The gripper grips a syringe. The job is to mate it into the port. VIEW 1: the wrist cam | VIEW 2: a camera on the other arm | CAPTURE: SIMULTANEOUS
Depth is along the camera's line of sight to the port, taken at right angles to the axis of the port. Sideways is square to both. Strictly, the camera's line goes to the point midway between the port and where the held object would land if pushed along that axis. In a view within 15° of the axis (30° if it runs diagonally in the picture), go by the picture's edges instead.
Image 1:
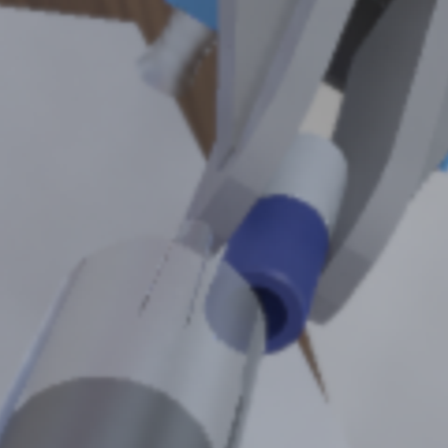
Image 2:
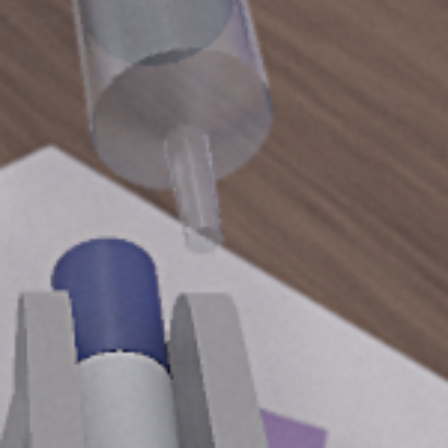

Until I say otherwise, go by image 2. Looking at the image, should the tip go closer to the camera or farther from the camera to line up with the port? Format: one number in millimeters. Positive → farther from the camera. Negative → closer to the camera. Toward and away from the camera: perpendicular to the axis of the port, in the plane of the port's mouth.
2
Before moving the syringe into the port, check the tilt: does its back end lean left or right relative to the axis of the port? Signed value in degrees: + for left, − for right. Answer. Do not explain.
1
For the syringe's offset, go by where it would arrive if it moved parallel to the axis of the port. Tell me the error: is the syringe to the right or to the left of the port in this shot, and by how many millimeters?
To the right, 9 millimeters
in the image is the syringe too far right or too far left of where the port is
too far right
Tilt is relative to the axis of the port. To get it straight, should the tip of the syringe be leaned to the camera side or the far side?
Lean it 2° to the camera side.
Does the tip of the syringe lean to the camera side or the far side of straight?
It leans to the far side, by 2°.
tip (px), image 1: (193,235)
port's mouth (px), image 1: (254,313)
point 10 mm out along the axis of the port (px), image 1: (232,376)
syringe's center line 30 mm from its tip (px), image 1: (119,436)
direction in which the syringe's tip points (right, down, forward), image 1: [-0.03, -0.32, 0.95]
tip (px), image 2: (204,241)
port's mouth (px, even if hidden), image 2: (103,274)
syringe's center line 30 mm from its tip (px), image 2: (163,29)
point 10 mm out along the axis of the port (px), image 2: (96,200)
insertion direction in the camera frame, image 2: [0.01, 0.69, -0.72]
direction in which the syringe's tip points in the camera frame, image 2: [0.04, 0.72, -0.69]
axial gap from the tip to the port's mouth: 0 mm
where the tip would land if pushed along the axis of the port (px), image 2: (205,242)
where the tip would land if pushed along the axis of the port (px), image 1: (194,234)
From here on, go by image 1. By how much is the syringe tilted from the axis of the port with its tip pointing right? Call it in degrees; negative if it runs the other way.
-2
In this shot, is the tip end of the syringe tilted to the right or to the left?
It's tilted to the left.
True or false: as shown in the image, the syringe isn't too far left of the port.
False
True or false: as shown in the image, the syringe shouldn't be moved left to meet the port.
True
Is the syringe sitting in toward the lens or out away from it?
in
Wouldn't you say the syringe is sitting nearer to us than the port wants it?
Yes
